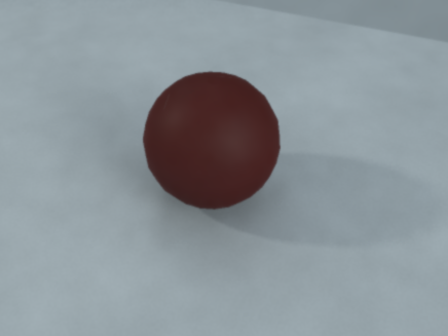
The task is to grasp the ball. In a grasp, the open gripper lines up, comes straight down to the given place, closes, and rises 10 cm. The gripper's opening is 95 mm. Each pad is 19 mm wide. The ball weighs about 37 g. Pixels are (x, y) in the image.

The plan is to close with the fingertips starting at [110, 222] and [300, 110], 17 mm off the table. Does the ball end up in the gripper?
Yes.
